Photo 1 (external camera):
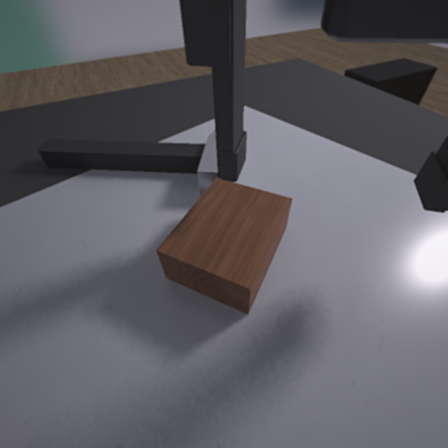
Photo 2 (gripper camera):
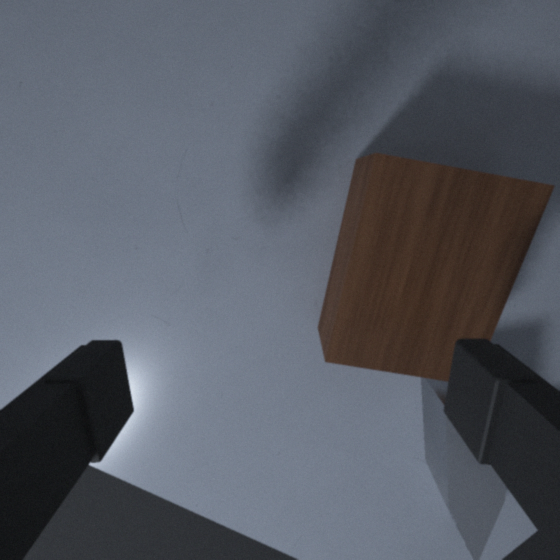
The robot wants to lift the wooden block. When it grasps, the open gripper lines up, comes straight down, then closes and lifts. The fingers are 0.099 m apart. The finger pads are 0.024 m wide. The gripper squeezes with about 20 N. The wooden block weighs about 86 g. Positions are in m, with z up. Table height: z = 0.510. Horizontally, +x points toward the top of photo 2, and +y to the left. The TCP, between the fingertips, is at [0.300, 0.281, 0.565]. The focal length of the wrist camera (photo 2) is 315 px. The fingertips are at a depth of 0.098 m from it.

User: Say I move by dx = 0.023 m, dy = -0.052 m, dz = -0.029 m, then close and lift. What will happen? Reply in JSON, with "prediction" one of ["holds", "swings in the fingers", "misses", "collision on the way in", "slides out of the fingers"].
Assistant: {"prediction": "holds"}

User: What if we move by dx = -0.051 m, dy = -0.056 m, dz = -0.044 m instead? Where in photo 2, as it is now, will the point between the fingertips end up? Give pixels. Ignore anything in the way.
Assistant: [401, 415]

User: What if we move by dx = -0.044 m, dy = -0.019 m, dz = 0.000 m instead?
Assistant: [341, 484]

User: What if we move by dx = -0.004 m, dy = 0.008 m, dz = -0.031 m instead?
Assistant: [266, 341]

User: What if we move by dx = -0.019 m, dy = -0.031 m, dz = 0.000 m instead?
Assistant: [381, 427]

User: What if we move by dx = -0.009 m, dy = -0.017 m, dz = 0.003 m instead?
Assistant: [343, 408]

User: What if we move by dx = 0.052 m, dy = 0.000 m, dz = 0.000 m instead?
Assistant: [288, 203]

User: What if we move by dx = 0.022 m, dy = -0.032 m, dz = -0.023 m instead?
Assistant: [378, 285]

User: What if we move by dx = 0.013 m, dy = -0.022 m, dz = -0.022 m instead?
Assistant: [347, 310]
